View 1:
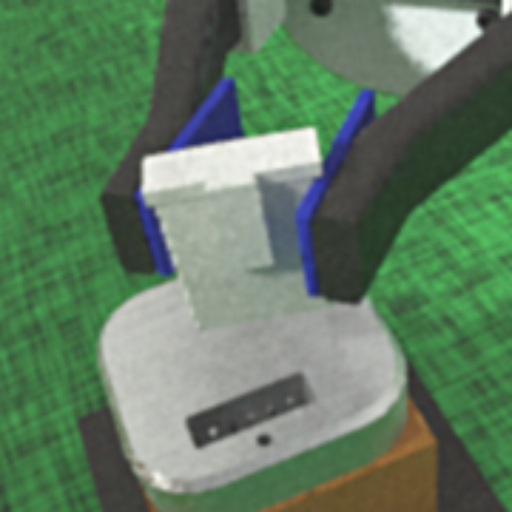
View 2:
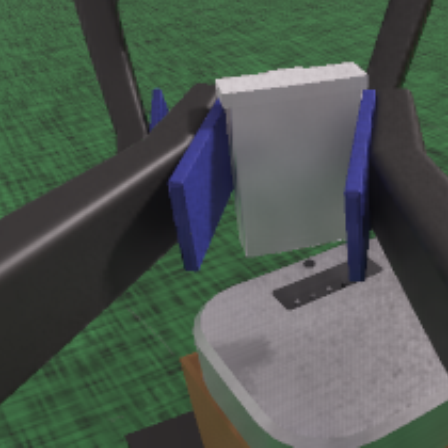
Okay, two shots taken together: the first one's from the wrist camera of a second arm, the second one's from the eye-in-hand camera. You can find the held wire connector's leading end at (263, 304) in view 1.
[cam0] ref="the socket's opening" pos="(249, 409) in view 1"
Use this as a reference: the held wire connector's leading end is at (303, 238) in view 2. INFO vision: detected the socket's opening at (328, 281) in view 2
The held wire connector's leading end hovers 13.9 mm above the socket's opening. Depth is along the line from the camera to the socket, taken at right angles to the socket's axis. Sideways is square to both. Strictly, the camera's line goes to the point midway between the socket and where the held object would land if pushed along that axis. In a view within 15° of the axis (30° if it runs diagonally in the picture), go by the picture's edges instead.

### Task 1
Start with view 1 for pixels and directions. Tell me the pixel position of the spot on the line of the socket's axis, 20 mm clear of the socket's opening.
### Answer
(221, 314)

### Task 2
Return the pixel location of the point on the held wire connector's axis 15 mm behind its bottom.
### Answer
(244, 223)

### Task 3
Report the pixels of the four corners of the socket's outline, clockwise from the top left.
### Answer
(182, 418), (302, 370), (318, 400), (195, 450)

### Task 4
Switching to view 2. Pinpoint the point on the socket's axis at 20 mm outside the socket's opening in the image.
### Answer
(319, 177)

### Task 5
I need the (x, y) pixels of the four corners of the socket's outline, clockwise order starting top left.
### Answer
(269, 291), (364, 253), (385, 270), (288, 311)

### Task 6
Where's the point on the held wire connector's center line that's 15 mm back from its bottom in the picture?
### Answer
(295, 146)

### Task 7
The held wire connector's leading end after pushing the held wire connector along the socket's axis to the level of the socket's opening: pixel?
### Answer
(311, 310)

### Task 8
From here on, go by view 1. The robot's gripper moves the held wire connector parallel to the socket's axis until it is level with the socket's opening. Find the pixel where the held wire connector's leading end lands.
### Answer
(278, 369)

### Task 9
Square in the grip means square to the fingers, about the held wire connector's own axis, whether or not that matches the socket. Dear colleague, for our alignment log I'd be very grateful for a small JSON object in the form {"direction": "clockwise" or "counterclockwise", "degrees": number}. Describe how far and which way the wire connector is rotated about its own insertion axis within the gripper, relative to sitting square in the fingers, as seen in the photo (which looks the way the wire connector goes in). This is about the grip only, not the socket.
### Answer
{"direction": "counterclockwise", "degrees": 24}

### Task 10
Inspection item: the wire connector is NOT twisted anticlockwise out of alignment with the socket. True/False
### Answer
True

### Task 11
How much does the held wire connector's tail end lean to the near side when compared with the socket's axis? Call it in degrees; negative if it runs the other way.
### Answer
+2

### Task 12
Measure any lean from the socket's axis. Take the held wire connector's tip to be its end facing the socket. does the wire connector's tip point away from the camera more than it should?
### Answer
yes

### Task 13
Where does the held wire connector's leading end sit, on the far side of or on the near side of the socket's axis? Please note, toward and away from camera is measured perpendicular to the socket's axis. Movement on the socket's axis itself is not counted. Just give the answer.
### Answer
Far side

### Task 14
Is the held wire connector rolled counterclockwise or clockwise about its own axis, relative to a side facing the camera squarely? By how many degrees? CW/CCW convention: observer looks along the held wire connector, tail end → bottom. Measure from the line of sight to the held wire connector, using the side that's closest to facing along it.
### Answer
6° clockwise

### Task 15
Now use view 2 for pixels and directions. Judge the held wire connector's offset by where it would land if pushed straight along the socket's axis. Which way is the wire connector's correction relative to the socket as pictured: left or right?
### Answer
Right

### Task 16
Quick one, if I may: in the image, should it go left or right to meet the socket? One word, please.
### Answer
right

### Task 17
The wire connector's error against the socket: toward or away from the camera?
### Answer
Toward

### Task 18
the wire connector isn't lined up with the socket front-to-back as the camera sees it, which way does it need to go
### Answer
back, away from the camera
